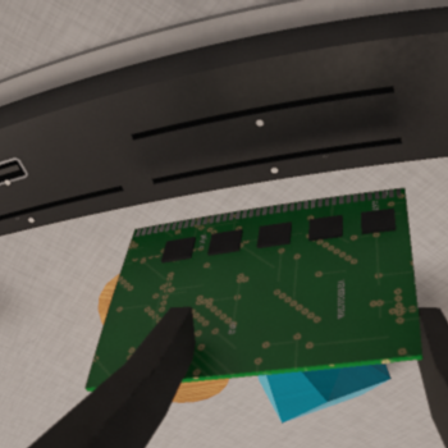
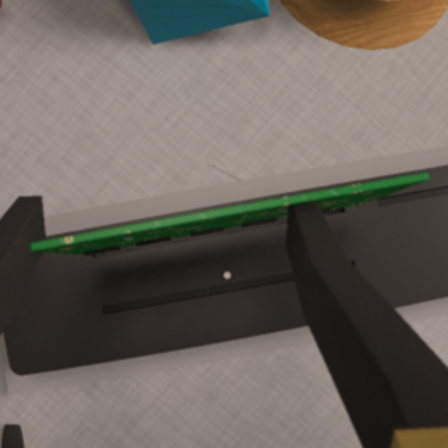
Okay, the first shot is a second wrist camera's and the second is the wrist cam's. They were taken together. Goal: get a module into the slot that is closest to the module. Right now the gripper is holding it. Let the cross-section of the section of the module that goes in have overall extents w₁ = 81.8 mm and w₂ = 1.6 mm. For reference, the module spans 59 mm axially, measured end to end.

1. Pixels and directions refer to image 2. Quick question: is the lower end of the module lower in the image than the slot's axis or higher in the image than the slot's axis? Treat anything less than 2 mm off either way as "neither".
neither
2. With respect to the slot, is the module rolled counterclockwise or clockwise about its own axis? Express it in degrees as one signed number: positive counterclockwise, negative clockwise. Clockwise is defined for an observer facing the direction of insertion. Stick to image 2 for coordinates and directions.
0
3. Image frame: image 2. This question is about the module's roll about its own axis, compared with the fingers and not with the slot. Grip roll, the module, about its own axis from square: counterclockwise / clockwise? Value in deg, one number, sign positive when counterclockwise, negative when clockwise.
10
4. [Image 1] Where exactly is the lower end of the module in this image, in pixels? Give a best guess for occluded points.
(263, 208)
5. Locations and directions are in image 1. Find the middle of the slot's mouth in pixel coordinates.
(271, 159)
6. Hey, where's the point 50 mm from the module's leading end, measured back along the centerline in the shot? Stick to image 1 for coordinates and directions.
(243, 345)
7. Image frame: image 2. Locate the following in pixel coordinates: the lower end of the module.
(222, 226)
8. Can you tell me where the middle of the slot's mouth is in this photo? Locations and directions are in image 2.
(219, 230)
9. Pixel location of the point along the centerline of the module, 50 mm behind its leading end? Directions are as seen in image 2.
(231, 213)
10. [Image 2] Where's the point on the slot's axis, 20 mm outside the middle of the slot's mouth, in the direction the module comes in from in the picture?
(221, 227)
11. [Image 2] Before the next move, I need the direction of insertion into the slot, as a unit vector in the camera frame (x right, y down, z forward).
[-0.02, 0.04, 1.00]
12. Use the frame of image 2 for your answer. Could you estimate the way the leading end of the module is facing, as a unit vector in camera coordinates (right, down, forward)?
[-0.02, 0.04, 1.00]
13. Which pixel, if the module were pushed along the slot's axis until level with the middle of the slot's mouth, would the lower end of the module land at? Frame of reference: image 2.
(219, 231)
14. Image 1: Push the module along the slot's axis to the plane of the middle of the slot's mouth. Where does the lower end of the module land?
(270, 159)
